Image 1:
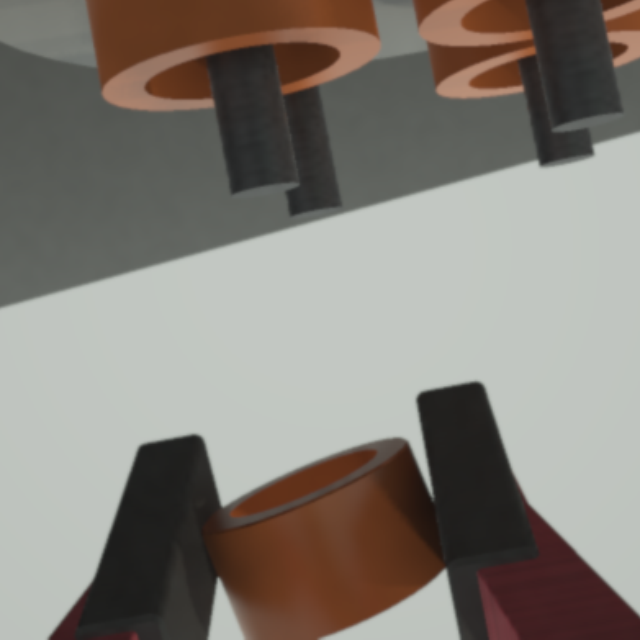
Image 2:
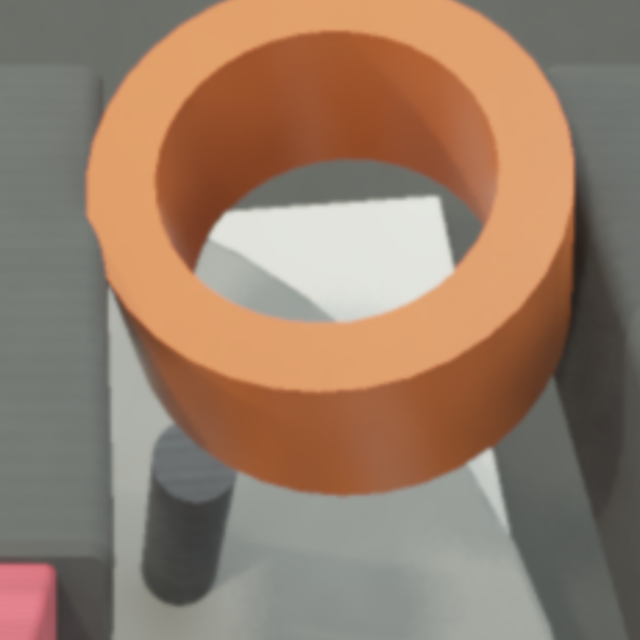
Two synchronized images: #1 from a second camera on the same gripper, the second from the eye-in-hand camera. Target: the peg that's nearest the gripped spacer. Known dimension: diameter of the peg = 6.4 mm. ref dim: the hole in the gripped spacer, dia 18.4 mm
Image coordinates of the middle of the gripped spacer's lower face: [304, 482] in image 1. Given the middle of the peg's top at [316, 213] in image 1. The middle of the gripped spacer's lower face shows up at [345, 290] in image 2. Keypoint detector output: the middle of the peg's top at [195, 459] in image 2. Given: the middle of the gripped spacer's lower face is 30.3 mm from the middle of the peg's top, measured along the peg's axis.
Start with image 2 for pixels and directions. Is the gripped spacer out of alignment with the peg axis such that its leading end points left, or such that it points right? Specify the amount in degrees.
Right, 12 degrees
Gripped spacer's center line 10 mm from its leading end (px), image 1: [337, 563]
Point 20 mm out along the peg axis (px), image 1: [348, 381]
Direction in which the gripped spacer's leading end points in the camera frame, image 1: [-0.38, -0.92, 0.03]
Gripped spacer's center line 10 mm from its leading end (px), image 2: [329, 204]
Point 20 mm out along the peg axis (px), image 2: [212, 344]
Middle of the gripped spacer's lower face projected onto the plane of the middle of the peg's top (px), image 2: [294, 475]
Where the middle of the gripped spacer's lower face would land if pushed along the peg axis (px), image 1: [255, 224]

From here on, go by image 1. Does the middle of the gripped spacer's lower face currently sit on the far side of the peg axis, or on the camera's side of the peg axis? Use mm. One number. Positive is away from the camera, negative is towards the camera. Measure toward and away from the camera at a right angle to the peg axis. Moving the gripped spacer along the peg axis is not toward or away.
-0.6

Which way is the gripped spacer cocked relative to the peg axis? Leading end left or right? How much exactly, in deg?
Left, 12 degrees

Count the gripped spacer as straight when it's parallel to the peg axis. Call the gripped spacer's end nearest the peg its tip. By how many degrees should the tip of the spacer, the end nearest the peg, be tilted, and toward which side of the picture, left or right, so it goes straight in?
12° to the right
